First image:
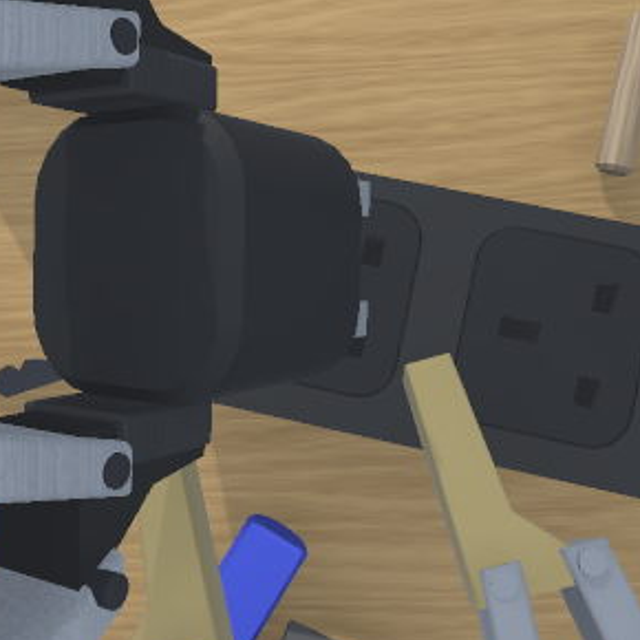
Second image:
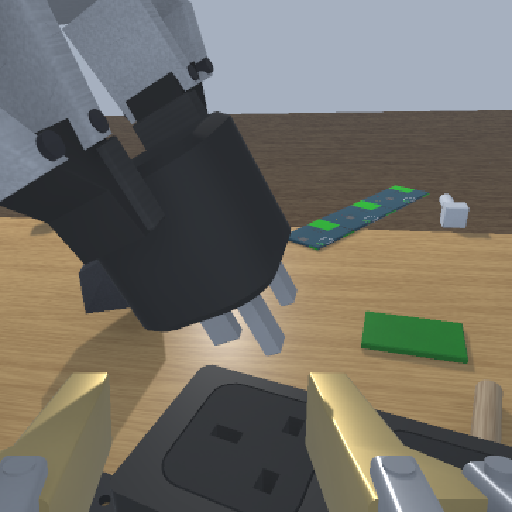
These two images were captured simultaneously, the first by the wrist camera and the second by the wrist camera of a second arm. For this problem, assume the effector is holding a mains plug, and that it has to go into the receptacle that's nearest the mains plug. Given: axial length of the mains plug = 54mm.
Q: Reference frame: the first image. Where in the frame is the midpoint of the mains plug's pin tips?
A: (315, 257)
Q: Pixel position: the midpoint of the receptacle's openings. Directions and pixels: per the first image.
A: (322, 288)
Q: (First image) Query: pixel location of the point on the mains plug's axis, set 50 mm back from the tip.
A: (139, 254)
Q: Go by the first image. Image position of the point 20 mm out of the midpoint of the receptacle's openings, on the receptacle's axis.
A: (318, 287)
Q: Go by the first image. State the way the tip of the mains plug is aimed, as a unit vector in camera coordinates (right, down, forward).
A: [0.55, 0.00, 0.84]
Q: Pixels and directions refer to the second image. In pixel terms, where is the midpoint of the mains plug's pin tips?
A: (252, 331)
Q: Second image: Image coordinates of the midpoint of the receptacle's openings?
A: (249, 441)
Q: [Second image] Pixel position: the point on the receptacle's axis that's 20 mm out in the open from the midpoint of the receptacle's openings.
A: (248, 387)
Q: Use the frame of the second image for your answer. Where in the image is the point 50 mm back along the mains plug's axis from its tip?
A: (155, 170)
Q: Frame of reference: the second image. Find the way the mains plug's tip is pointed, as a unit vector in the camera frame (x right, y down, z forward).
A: [0.50, 0.81, 0.30]
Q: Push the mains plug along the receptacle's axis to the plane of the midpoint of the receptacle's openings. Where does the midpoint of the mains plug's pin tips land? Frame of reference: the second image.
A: (254, 428)
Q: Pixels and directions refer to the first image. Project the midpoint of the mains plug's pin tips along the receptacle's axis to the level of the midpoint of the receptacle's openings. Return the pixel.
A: (323, 265)
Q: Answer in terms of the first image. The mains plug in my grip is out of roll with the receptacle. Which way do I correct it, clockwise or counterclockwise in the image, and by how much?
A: Clockwise, by 9.7°.
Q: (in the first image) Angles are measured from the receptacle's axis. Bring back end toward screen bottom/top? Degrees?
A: Toward screen top, 1.8°
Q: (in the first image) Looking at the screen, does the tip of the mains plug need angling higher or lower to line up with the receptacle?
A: Lower
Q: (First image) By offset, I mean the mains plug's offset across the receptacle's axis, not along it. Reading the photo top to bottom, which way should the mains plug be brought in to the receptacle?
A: Toward the bottom
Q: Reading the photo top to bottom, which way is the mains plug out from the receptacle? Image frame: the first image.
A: Toward the top
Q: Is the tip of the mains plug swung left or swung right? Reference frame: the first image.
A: It's swung right.
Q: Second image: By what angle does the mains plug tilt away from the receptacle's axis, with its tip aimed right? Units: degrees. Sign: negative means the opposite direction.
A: 27.2
